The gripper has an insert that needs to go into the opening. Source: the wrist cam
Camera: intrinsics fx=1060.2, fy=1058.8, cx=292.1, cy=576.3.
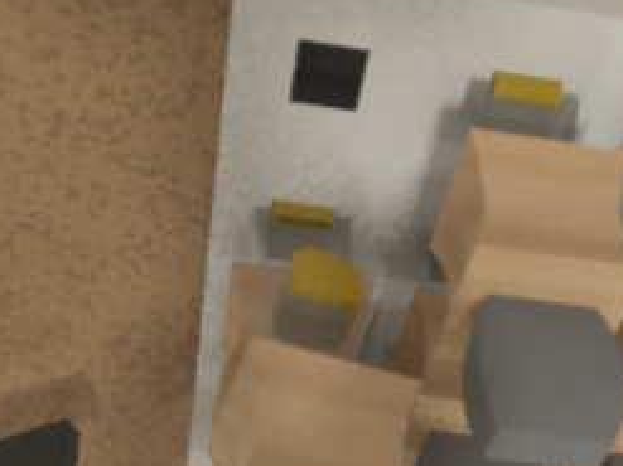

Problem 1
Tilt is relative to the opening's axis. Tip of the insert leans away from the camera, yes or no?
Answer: Yes
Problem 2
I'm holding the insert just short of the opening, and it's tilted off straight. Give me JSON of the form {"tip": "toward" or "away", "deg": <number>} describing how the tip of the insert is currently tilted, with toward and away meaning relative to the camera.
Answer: {"tip": "away", "deg": 4}
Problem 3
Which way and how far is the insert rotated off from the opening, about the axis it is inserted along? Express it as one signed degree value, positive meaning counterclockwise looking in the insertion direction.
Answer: -10°
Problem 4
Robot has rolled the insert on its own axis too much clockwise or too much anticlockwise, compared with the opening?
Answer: clockwise
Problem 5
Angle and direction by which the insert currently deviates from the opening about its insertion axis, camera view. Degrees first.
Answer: 10° clockwise
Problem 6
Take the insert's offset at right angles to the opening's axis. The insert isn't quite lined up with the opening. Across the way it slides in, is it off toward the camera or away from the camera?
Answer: away
